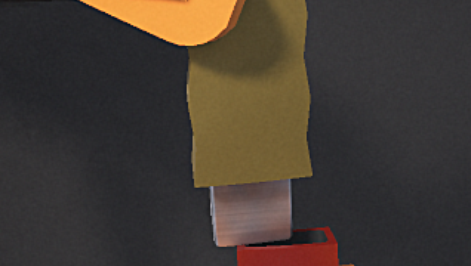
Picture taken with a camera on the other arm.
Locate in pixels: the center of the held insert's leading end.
[252, 236]
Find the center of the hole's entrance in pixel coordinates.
[285, 238]
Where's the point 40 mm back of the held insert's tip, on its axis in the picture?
[242, 52]
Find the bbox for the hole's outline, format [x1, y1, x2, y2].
[244, 229, 329, 247]
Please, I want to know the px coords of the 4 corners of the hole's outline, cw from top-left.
[244, 234], [323, 229], [329, 242], [244, 247]
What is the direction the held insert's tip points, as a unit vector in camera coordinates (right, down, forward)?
[0.04, 1.00, 0.02]
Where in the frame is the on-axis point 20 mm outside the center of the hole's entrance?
[282, 149]
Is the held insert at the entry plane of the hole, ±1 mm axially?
Yes
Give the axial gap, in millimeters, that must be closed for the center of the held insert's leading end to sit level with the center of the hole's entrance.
0.8 mm
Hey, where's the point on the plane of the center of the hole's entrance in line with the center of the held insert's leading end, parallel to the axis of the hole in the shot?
[252, 239]
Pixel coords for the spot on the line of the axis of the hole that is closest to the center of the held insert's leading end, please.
[285, 235]
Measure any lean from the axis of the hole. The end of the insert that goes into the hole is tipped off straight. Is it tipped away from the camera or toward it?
away
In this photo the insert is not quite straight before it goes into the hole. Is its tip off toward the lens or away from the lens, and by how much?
Away from the lens, 8°
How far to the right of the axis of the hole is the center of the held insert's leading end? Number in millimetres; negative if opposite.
-7.1
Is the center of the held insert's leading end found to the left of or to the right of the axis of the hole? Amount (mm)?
Left, 7.1 mm
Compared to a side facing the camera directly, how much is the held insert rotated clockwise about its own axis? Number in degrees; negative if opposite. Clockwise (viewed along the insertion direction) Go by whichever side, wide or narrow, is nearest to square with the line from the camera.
-7
